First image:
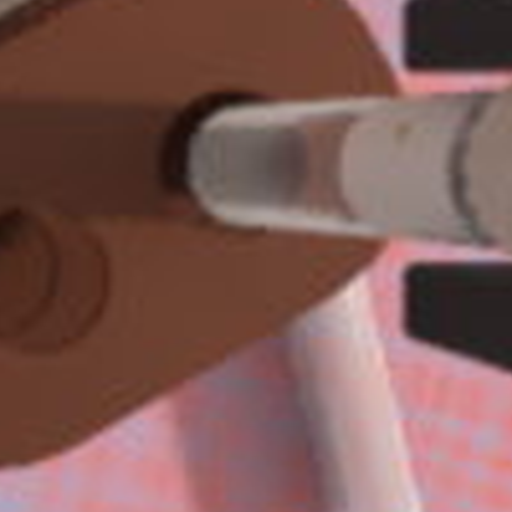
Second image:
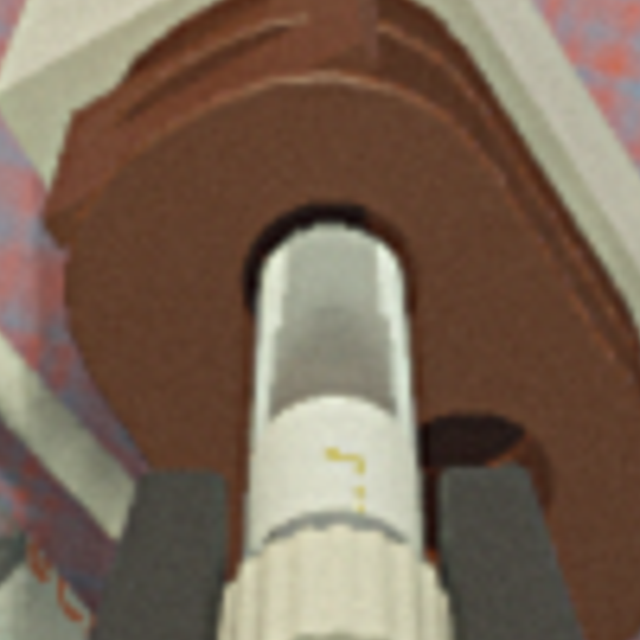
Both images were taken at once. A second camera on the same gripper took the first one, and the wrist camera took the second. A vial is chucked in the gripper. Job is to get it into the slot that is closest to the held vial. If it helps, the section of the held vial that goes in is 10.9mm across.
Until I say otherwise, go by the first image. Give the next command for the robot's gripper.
It's lined up and straight, so push it straight in.
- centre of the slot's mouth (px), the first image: (232, 163)
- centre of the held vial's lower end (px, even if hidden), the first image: (243, 165)
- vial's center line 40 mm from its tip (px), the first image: (447, 168)
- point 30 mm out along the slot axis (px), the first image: (372, 165)
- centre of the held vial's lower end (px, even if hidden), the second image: (331, 287)
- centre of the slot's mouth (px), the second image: (330, 283)
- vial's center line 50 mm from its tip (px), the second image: (334, 577)
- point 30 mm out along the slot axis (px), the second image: (331, 437)
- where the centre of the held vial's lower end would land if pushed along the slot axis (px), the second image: (331, 279)
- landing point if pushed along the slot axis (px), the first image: (236, 164)
